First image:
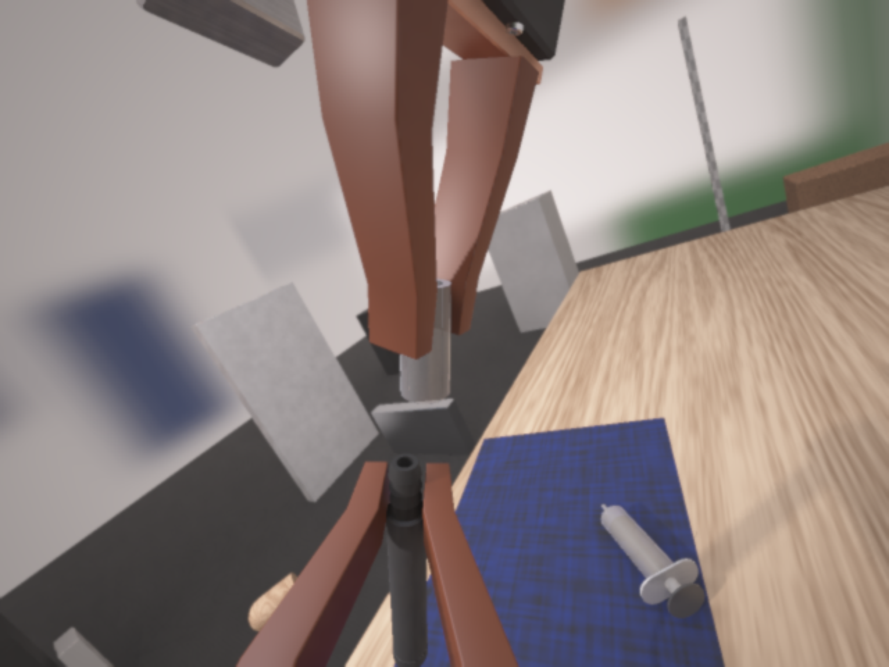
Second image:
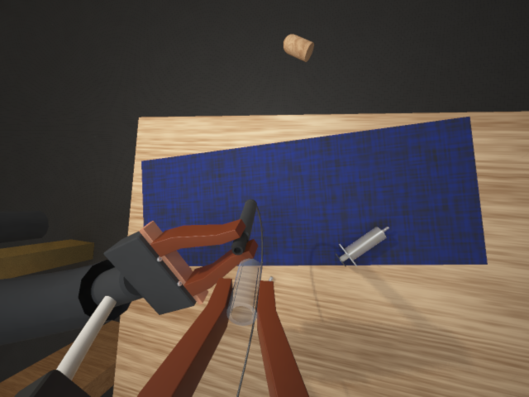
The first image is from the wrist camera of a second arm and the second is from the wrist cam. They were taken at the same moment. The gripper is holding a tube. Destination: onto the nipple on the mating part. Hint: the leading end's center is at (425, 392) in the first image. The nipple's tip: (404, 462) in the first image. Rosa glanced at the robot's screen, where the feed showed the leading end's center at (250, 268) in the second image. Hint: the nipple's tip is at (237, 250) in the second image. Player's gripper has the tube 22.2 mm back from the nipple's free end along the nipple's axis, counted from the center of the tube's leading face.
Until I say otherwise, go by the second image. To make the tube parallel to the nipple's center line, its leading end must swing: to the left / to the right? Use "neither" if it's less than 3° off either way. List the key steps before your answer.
Leading end at (250, 268)
30 mm back along its center line: (244, 299)
If it were straight, that would be at (244, 299)
The difference has a component of 0.3 px to the left
At about 1.59 px/mm, that's 0.3 / 1.59 = 0.2 mm
Its back end leans asin(0.2 / 30) = 0° that way
=> neither
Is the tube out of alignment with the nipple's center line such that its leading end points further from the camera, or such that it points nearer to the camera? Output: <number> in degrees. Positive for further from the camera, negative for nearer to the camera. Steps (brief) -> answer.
If it were straight, the tube would be seen about 39° from end-on
It's seen about 39° from end-on
Its back end leans 39 - 39 = 0°
=> 0
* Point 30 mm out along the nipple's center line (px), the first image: (402, 387)
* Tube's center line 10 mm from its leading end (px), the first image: (425, 367)
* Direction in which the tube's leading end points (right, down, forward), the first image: [-0.01, 0.94, 0.33]
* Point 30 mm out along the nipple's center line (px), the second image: (230, 274)
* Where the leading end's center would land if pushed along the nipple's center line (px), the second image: (253, 251)
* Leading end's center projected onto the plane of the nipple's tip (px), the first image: (425, 442)
